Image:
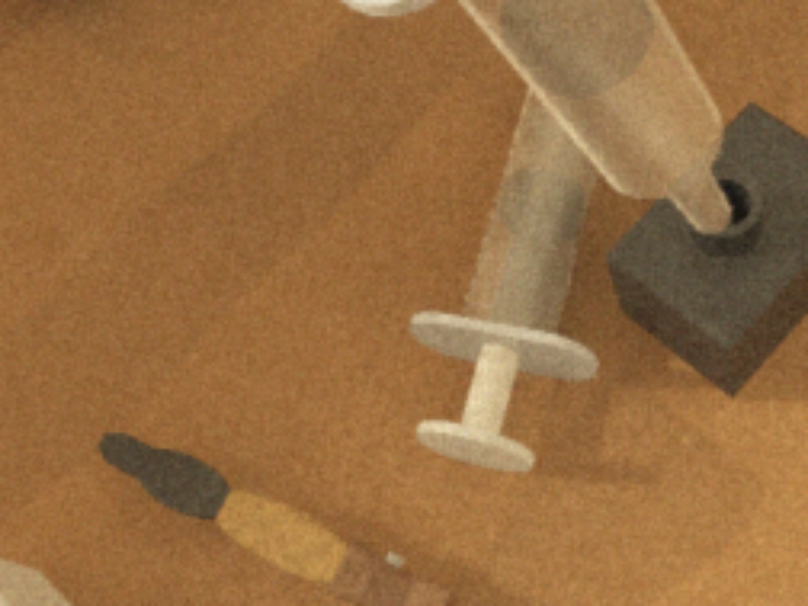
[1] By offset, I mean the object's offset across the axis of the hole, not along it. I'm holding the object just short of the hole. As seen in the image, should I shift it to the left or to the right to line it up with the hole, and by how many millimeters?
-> To the right, 1.6 mm
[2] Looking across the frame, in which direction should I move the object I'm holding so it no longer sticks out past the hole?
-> To the right.
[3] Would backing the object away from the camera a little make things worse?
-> No
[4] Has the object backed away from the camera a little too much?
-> No
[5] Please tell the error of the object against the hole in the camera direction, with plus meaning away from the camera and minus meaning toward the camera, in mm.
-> -5.4 mm
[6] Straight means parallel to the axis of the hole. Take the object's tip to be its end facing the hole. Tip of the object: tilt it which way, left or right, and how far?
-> 14° to the left
